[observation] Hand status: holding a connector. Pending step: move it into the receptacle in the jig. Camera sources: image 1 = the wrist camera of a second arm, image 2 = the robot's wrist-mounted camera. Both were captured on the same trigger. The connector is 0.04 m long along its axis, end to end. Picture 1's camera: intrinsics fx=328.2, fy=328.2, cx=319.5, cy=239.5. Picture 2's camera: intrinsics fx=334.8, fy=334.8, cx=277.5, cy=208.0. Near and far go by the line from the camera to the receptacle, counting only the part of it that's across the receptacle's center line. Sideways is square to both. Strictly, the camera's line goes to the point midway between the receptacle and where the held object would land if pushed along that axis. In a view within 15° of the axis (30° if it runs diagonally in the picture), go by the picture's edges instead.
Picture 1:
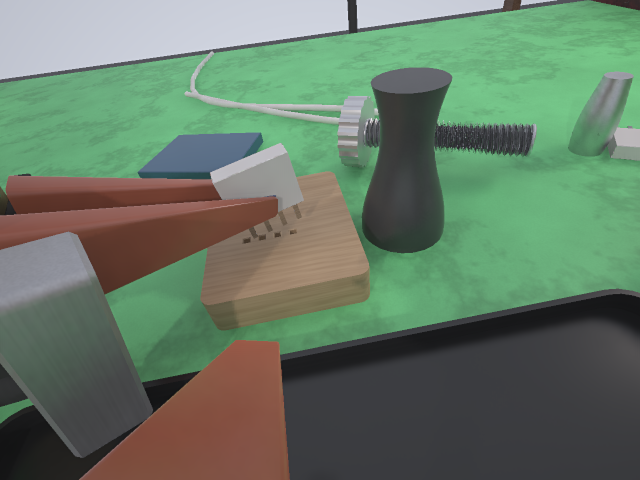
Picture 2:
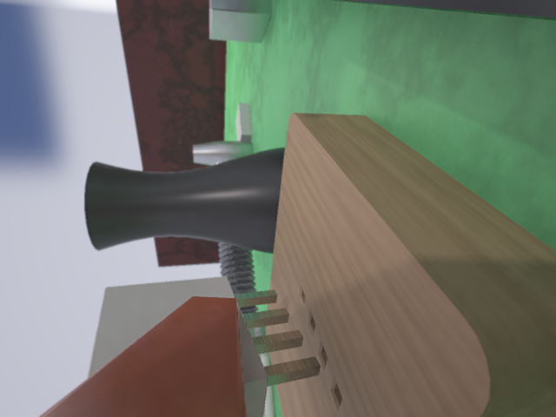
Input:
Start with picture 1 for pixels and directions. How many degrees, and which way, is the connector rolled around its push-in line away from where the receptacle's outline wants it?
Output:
12° counterclockwise.
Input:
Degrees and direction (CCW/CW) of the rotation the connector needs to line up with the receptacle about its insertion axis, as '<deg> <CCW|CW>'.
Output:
12 CW
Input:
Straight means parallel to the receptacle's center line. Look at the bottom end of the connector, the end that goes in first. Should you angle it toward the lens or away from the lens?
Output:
toward
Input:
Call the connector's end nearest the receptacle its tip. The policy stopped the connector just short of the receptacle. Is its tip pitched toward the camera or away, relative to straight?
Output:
Its tip is pitched away from the camera.
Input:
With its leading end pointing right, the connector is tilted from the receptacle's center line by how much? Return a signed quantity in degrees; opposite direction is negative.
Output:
7
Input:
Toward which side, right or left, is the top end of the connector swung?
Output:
left
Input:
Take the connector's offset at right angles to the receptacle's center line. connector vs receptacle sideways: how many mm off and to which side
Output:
5 mm, right
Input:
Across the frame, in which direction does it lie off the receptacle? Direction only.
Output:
right
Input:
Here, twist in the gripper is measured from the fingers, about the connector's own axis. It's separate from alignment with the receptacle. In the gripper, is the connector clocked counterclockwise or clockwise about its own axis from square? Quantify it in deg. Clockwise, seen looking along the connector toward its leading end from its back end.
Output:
9 degrees clockwise
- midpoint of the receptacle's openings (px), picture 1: [269, 235]
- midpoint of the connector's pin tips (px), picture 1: [277, 226]
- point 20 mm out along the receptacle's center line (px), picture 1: [260, 204]
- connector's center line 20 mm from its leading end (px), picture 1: [264, 197]
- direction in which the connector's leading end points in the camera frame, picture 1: [0.22, 0.65, 0.73]
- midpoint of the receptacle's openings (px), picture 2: [316, 338]
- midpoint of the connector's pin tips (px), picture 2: [293, 326]
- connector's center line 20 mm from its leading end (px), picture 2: [204, 340]
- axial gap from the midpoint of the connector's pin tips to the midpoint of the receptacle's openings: 4 mm
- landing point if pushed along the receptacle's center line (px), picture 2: [309, 324]
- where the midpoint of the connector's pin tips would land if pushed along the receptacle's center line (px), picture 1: [279, 232]
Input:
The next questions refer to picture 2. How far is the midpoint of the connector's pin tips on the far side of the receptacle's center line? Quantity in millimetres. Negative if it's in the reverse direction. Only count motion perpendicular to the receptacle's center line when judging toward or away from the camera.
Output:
4
